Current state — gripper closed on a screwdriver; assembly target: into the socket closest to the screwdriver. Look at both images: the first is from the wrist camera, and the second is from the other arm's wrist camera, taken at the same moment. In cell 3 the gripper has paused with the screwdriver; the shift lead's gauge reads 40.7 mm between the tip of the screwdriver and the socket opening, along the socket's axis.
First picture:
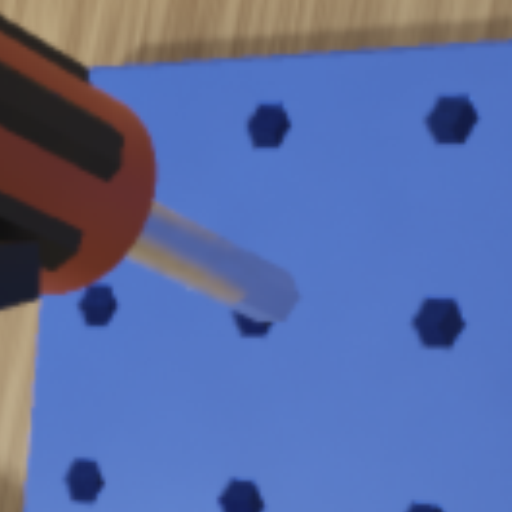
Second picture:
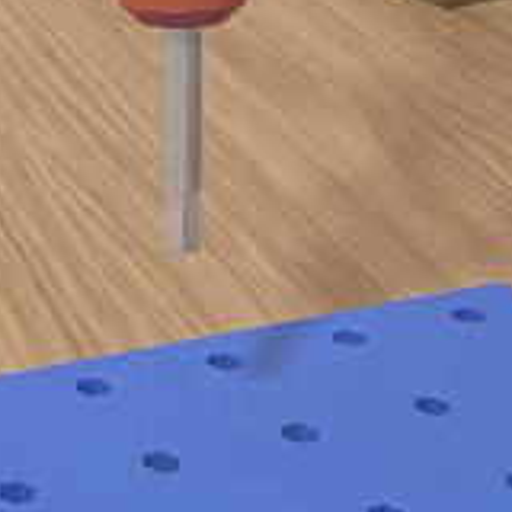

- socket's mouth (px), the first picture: (438, 322)
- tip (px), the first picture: (276, 298)
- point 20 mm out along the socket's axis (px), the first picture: (364, 311)
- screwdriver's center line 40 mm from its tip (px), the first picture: (67, 193)
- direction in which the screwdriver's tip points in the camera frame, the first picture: [0.63, 0.26, 0.73]
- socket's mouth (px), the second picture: (162, 460)
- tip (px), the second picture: (181, 248)
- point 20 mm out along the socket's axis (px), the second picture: (172, 359)
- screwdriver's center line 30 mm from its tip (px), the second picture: (182, 64)
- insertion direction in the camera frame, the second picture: [0.00, 0.88, 0.47]
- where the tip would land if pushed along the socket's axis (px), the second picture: (162, 460)
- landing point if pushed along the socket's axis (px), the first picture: (437, 322)
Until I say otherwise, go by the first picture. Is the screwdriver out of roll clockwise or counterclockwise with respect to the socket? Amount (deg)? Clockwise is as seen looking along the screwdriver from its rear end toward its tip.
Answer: counterclockwise, 1°
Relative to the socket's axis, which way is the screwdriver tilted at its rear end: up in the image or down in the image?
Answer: up
